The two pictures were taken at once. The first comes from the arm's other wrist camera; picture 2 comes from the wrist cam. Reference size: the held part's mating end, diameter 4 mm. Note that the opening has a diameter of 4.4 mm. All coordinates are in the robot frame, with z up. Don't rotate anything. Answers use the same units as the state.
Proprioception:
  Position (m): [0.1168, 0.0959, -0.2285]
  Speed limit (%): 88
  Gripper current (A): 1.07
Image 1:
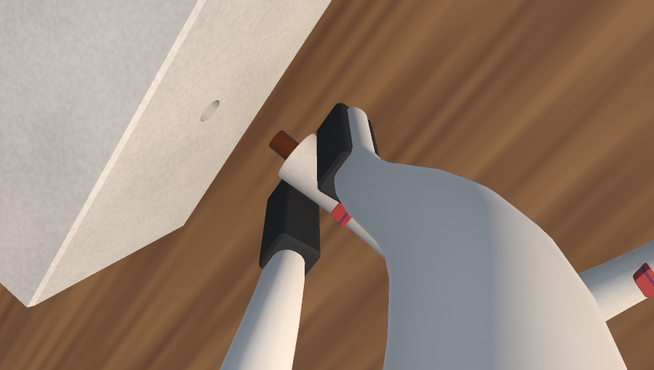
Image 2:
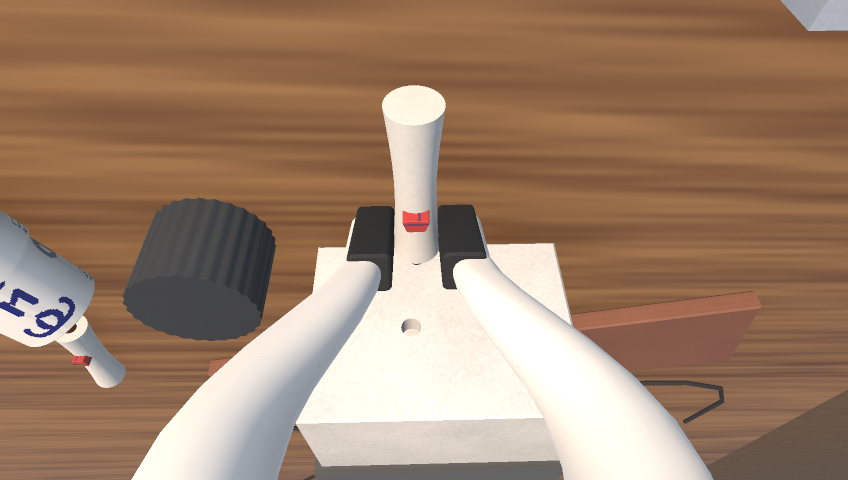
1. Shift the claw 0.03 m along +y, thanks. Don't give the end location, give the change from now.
[0.0000, 0.0300, 0.0000]
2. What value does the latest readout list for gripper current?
1.07 A
